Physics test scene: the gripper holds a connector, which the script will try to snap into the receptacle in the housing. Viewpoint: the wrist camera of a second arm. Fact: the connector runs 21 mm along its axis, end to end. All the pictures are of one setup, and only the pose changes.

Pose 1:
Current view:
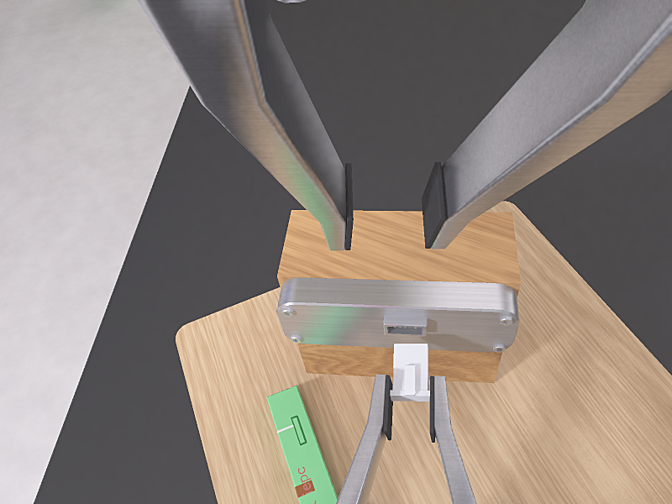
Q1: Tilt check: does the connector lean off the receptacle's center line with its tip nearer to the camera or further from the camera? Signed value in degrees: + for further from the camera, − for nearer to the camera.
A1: -2

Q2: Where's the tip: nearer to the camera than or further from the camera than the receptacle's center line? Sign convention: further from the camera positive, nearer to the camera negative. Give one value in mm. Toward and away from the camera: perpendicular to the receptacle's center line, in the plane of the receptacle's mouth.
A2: +3.4

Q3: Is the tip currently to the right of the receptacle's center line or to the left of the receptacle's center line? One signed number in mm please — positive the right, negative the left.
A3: +2.5

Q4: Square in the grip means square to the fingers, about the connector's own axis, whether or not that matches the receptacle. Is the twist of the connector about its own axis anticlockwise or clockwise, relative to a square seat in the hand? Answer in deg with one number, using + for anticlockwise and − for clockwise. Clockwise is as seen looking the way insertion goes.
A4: 0
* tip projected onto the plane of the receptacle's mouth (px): (411, 335)

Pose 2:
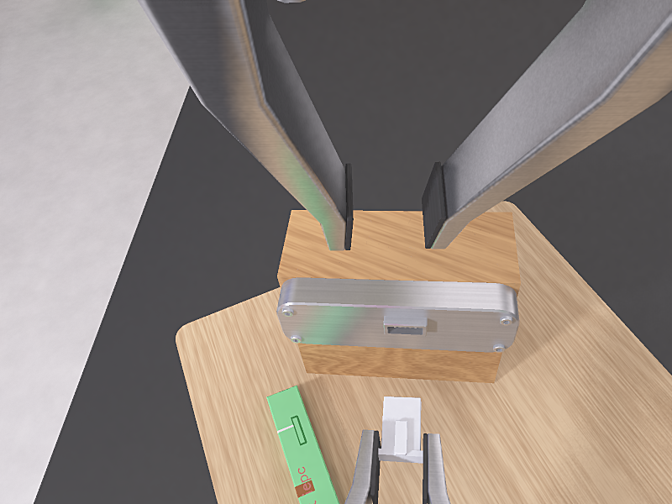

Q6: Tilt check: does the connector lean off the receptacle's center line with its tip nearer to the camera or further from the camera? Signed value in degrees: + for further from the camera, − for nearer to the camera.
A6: +5

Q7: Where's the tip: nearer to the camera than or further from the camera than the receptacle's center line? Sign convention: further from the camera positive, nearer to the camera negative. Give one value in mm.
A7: -1.6

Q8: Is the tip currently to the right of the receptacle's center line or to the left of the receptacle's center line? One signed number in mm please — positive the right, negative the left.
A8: -0.1

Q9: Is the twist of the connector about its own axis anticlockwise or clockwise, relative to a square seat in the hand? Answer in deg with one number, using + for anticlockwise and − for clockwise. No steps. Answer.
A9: 0
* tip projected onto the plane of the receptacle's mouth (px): (405, 328)

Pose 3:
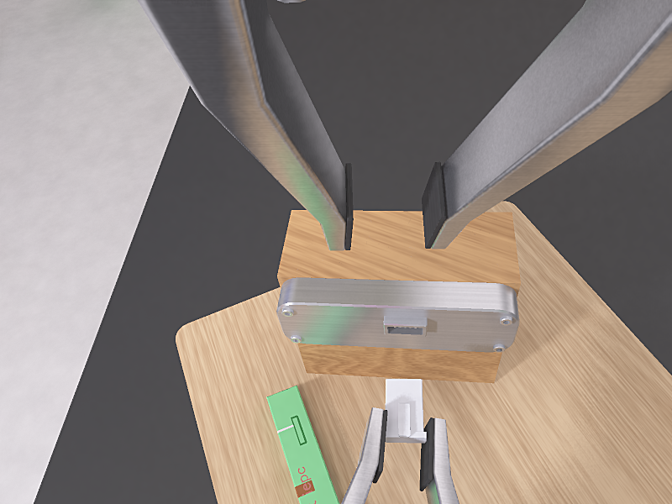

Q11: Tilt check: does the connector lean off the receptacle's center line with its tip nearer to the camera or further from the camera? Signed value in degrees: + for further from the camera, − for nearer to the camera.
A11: 0

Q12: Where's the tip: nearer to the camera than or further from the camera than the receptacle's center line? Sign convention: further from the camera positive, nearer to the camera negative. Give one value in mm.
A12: -2.4

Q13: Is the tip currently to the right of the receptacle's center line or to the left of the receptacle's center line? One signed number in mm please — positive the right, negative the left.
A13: +0.2

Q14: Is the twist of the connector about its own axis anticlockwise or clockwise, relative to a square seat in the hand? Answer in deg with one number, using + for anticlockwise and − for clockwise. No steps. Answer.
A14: +12
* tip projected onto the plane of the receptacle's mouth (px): (405, 327)

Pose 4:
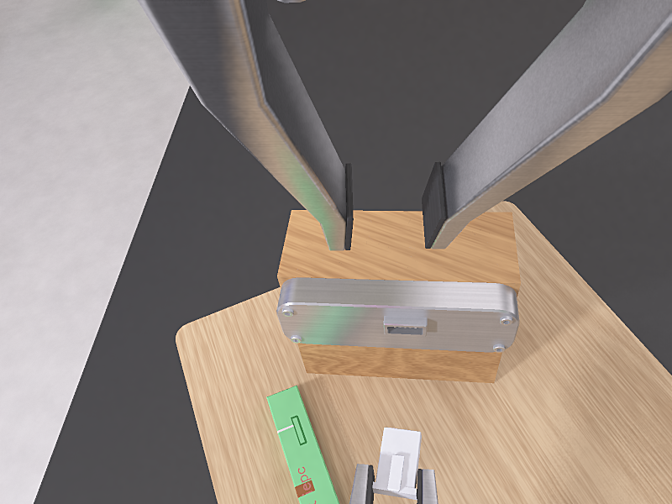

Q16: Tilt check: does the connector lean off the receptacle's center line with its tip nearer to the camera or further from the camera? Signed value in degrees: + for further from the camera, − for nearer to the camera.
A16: +1

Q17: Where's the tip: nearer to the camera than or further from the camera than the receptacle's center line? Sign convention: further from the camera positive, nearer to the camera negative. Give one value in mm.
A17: +4.1

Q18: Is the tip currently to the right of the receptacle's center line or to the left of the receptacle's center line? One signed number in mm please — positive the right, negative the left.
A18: +0.5

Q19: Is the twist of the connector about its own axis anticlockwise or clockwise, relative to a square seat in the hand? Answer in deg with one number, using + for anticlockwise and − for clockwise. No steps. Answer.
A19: +4
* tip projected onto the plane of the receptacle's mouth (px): (406, 336)

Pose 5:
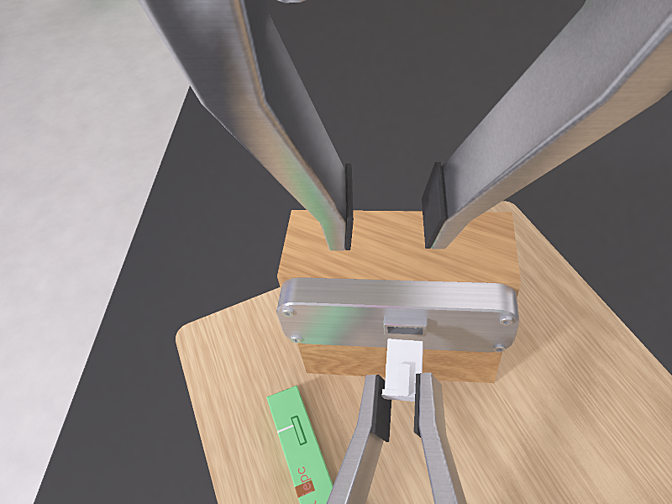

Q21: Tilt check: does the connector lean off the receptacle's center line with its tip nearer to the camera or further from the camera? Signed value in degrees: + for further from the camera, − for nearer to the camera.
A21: -8

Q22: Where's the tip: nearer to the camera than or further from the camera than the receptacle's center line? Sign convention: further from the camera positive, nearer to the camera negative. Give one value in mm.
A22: -5.5

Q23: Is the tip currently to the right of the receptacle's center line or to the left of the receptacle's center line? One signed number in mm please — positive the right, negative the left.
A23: +0.2

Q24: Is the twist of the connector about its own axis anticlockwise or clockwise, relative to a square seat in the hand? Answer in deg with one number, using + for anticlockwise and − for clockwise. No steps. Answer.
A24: -21
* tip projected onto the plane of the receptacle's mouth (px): (405, 323)
